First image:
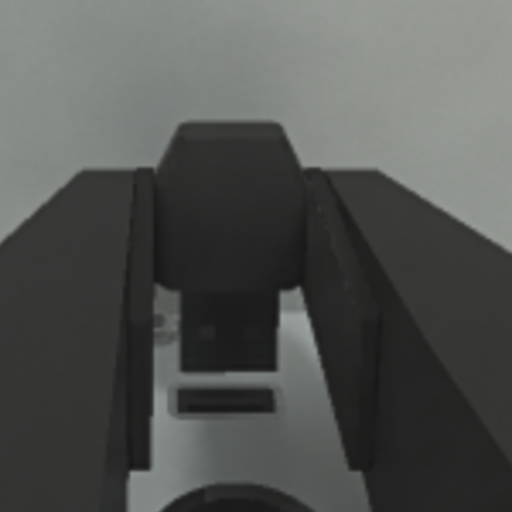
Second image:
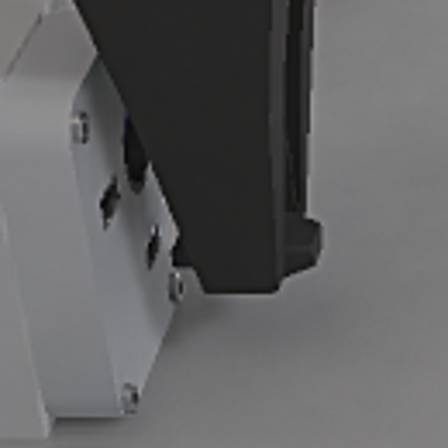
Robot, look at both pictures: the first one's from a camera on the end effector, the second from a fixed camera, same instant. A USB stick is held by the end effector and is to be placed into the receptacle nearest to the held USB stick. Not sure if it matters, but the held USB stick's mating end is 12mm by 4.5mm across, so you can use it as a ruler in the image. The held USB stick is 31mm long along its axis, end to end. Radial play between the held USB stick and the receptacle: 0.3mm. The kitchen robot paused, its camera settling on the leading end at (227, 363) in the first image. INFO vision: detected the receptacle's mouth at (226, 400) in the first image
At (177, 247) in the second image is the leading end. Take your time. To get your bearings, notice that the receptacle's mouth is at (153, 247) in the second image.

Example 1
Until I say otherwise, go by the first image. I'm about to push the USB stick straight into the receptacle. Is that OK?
Yes. It's lined up and straight, so slide it straight in.
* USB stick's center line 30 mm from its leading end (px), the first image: (230, 136)
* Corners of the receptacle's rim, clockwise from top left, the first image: (176, 388), (273, 388), (278, 413), (176, 413)
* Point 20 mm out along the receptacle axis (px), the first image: (228, 256)
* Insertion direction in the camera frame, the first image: [0.00, 0.97, 0.25]
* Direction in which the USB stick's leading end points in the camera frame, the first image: [0.00, 0.97, 0.25]
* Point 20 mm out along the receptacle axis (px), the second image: (243, 245)
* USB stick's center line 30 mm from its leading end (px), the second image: (313, 244)
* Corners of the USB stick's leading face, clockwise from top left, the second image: (181, 225), (184, 243), (173, 269), (170, 251)
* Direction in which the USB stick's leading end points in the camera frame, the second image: [-0.99, 0.02, 0.11]
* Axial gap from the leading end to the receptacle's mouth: 5.4 mm
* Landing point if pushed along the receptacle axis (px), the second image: (152, 248)
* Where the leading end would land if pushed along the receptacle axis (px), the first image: (227, 401)
